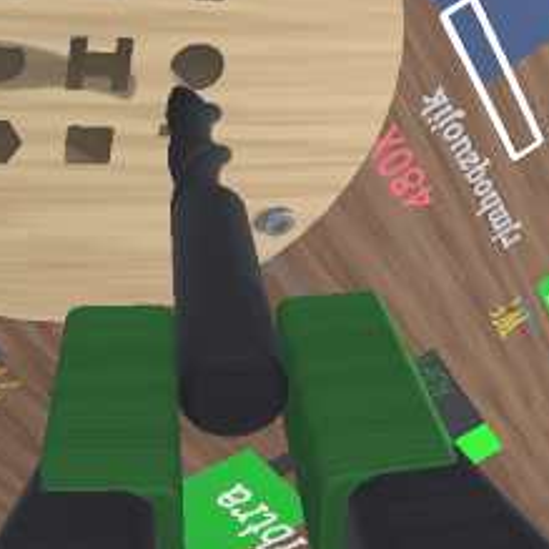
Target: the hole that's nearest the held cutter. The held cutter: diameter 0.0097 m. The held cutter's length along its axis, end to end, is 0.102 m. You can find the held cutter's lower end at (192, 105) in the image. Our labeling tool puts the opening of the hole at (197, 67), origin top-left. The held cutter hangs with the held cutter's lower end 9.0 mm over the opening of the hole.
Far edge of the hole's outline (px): (205, 88)
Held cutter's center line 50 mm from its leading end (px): (206, 200)
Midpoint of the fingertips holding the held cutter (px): (226, 353)
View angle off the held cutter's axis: 15 degrees
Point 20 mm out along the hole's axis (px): (221, 127)
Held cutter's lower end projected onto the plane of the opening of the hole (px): (182, 79)
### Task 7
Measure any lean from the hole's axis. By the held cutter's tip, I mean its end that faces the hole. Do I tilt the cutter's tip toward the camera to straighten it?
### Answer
Yes.
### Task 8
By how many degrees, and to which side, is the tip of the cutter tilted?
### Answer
3° to the right
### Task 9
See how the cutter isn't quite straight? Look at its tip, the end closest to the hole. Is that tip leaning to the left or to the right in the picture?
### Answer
Right
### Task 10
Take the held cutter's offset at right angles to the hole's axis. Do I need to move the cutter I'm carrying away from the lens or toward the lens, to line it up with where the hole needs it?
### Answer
I need to move it toward the lens.
